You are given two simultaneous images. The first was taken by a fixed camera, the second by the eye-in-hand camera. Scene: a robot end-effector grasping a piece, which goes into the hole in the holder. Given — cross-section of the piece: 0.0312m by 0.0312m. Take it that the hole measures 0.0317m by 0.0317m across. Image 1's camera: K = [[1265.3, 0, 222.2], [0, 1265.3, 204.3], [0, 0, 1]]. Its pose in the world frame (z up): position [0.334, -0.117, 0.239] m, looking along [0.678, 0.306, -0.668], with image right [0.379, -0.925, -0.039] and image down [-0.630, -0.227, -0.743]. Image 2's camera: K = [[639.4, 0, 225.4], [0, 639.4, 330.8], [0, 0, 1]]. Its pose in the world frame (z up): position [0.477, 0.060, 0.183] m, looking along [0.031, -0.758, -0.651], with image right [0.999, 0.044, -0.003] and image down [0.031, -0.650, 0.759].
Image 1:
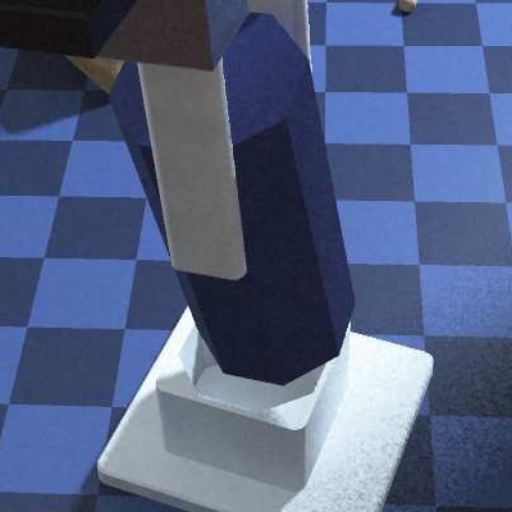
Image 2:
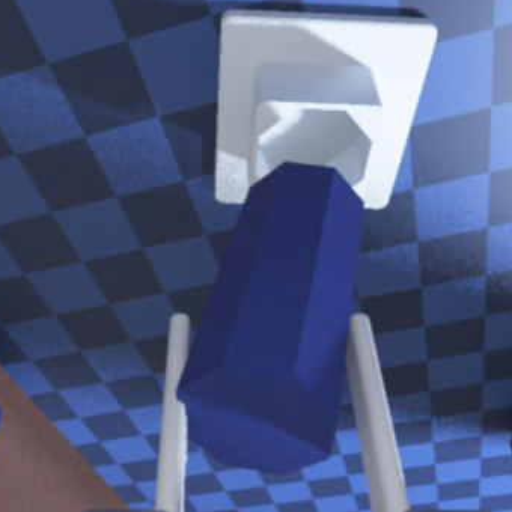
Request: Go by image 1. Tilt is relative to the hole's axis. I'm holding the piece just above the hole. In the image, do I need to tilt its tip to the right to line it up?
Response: No
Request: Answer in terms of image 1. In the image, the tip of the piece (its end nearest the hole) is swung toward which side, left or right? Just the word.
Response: right
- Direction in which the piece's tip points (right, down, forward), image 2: [0.22, -0.69, 0.69]
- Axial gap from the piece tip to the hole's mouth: 17.1 mm
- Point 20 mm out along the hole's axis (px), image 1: (252, 289)
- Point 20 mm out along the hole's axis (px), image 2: (319, 203)
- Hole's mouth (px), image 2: (312, 159)
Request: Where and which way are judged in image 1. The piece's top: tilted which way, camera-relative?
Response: Toward the camera.
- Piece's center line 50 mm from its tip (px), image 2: (273, 341)
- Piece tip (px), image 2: (304, 214)
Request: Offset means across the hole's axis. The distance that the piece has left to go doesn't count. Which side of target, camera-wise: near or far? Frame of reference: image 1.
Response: Near.
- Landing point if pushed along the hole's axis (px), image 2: (299, 177)
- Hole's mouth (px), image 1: (254, 352)
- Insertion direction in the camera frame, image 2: [0.00, -0.76, 0.65]
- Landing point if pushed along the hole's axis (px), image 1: (276, 369)
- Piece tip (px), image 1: (275, 315)
